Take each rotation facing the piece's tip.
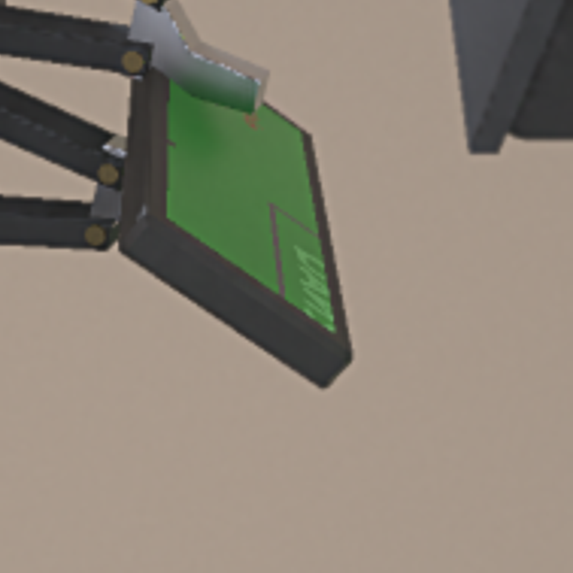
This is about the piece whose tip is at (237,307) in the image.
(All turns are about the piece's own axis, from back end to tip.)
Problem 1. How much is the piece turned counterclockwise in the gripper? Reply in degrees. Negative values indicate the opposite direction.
-24
